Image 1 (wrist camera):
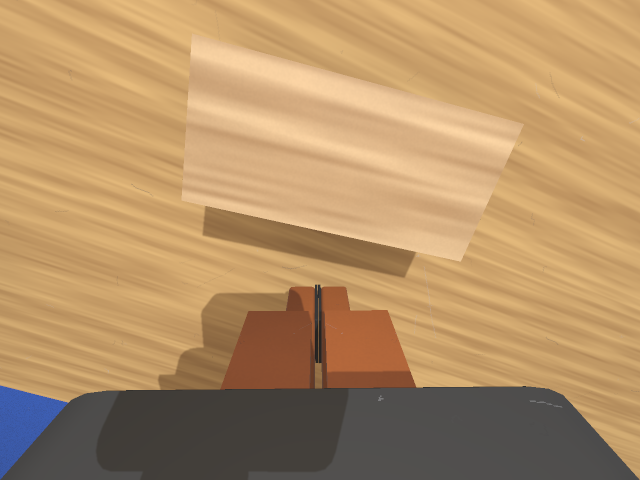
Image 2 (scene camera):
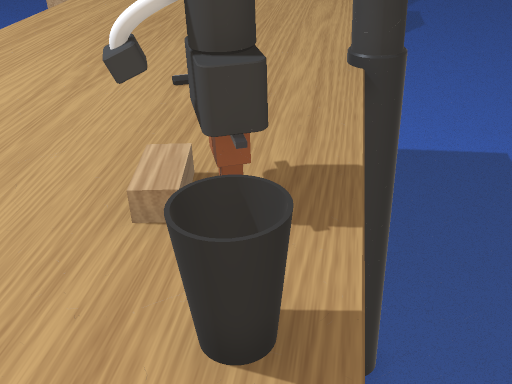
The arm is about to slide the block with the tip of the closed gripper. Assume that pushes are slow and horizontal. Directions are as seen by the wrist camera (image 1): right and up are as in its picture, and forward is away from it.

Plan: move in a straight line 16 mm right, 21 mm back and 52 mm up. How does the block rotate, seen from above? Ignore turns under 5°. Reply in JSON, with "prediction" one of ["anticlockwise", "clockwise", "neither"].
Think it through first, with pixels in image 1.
The push goes from (318, 304) to (363, 170).
In image 1, it goes mostly up.
The center of mass is at (341, 157).
The push's line passes right of the center of mass.
Pushing up, right of the center of mass, turns it counterclockwise.
Answer: {"prediction": "anticlockwise"}
